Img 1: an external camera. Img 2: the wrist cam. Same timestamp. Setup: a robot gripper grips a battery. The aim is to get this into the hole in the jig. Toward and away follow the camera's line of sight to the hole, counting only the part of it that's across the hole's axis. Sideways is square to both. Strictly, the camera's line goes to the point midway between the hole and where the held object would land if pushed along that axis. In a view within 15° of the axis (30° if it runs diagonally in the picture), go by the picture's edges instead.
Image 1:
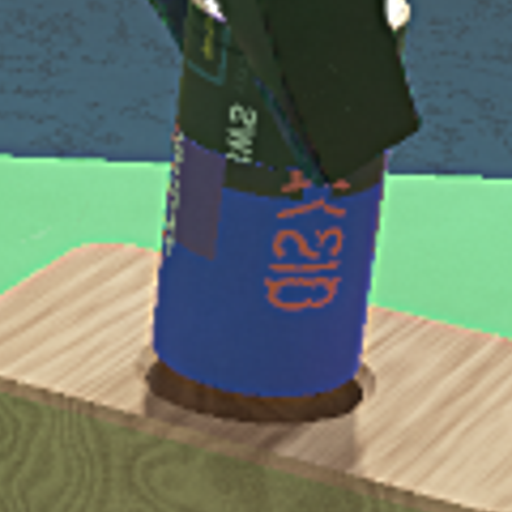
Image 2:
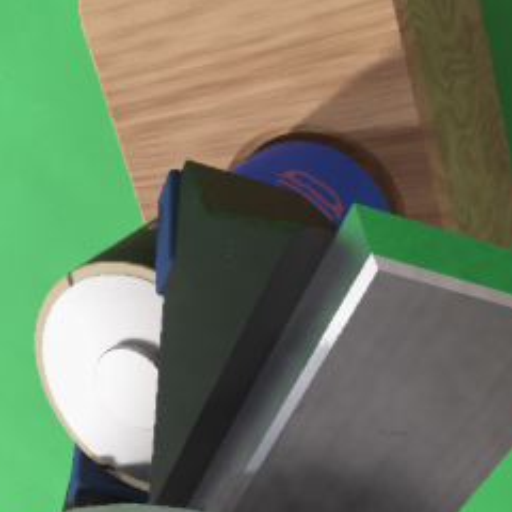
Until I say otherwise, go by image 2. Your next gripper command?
Tilt the battery's tail end 3° farther from the camera, pivoting on its leading end. Move the battery 0.6 mm left and 1.3 mm farther from the camera. Then guide it straight in.
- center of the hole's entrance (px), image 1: (254, 374)
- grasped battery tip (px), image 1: (254, 351)
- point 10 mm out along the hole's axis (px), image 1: (258, 317)
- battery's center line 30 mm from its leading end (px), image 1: (275, 181)
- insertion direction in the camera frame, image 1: [0.02, 0.93, 0.36]
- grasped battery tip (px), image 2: (306, 226)
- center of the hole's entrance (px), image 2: (308, 219)
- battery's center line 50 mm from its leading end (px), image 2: (179, 345)
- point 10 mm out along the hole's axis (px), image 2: (289, 239)
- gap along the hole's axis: 4.6 mm
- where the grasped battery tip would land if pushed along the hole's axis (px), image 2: (314, 217)
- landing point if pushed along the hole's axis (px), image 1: (252, 377)
